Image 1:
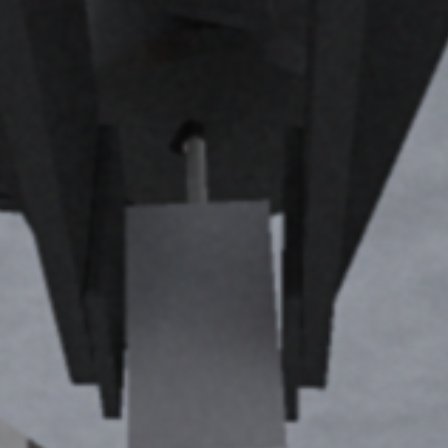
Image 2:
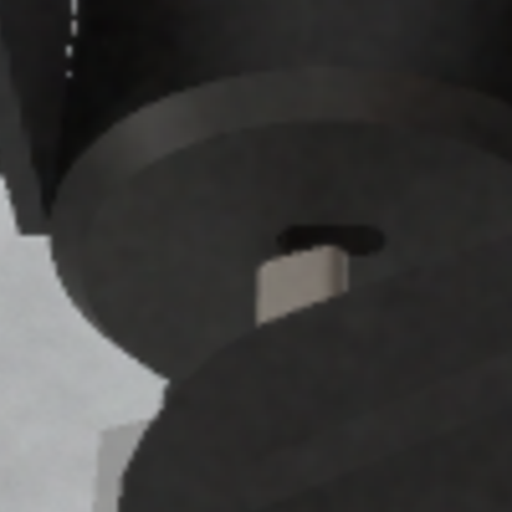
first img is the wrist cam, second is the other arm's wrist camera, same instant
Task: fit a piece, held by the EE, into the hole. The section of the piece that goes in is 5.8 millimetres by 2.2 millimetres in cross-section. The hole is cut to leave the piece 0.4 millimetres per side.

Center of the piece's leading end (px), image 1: (195, 152)
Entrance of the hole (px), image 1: (186, 137)
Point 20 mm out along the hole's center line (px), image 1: (183, 274)
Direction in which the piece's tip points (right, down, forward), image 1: [-0.05, -0.85, 0.52]
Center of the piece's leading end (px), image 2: (303, 262)
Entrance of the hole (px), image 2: (331, 240)
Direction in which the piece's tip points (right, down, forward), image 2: [0.00, -0.79, 0.61]
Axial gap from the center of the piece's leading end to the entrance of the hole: 0.2 mm
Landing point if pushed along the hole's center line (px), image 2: (303, 259)
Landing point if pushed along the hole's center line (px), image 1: (195, 150)
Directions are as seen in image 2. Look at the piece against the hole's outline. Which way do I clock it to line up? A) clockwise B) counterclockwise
A
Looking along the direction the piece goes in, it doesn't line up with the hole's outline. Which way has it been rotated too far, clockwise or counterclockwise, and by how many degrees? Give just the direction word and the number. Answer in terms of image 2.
counterclockwise 25
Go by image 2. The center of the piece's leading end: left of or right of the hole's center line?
Left
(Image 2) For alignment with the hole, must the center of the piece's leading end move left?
No
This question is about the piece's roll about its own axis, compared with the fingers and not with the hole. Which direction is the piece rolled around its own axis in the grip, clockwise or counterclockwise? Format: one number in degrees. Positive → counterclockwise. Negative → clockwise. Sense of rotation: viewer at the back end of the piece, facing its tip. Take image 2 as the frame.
0
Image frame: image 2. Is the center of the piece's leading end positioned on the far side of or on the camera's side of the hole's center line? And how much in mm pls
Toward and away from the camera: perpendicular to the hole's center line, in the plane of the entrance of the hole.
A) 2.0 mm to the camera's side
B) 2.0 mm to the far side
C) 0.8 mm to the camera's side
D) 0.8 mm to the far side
B
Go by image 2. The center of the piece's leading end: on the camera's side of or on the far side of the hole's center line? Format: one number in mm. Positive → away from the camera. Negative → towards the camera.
2.0
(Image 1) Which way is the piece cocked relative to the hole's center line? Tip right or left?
Left
